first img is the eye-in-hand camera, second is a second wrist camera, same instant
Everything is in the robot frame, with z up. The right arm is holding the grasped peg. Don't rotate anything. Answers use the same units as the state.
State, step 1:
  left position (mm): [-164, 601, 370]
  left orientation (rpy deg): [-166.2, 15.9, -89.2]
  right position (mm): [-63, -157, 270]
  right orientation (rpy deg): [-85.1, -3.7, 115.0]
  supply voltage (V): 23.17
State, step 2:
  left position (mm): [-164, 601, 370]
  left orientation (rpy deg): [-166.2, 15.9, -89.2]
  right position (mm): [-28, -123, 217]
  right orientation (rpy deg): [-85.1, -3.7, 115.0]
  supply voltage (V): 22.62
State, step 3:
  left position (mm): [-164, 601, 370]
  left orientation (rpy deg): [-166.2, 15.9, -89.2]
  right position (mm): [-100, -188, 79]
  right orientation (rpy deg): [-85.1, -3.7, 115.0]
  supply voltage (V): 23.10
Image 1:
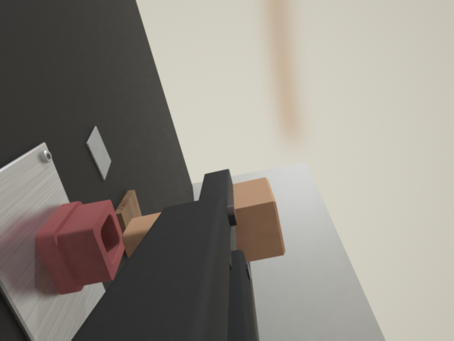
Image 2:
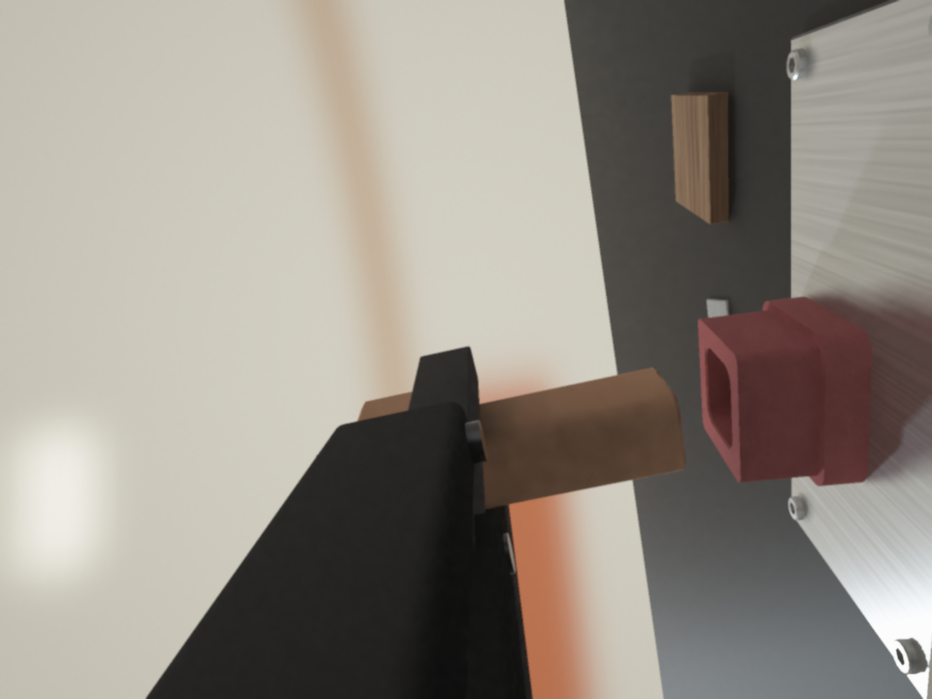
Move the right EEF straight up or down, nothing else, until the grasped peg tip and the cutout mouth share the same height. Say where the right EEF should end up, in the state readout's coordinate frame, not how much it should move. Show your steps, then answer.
Now at [-100, -188, 79]
Move by [0, 0, -11]
x: -100 + 0 = -100
y: -188 + 0 = -188
z: 79 - 11 = 68
Final answer: [-100, -188, 68]
